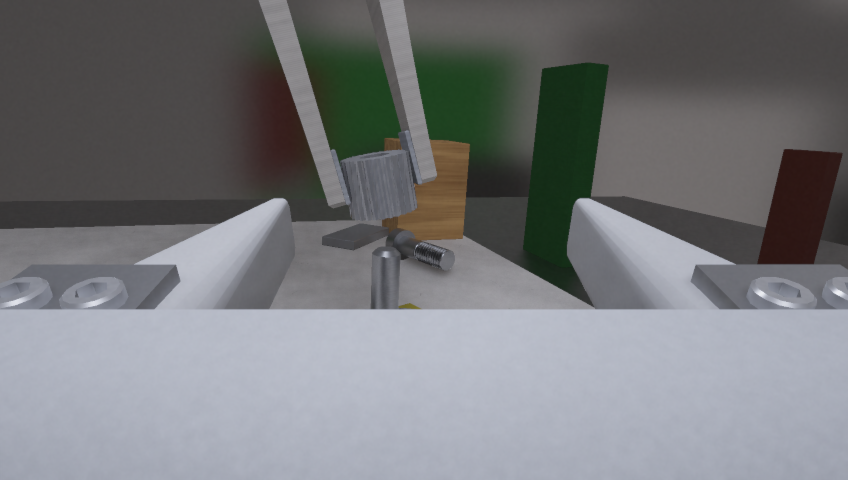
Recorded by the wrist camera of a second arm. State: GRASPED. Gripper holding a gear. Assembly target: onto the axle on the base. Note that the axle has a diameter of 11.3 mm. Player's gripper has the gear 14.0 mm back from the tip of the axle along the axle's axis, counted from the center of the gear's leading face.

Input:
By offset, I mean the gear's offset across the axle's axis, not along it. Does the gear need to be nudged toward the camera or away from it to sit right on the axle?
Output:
Toward it

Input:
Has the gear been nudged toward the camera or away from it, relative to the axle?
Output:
Away from it

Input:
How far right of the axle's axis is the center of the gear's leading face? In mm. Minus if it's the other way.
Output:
-1

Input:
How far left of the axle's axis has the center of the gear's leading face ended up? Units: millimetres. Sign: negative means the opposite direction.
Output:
1

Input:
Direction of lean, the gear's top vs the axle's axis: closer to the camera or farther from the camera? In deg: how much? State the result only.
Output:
Closer, 1°

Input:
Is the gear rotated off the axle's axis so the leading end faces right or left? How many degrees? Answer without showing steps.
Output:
Right, 12°

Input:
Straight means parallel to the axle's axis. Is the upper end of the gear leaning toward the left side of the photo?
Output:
Yes
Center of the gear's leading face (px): x=384, y=211
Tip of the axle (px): x=386, y=248
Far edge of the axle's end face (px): x=386, y=246
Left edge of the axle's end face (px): x=376, y=248
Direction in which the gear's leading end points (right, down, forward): [0.15, 0.95, 0.28]
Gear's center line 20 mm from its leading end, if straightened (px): x=386, y=161
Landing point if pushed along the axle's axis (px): x=383, y=245
